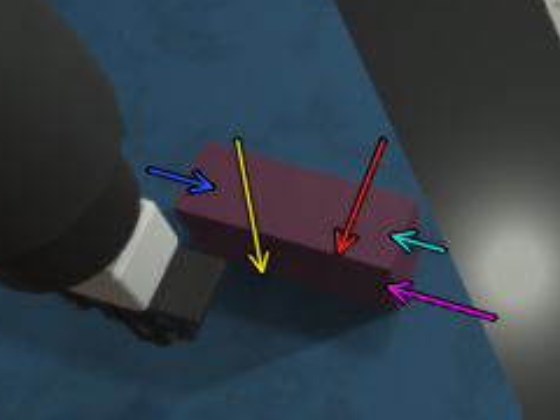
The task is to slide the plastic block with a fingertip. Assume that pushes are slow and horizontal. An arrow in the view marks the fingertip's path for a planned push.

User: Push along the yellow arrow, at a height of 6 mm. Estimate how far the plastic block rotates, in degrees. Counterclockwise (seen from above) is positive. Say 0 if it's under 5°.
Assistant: 38
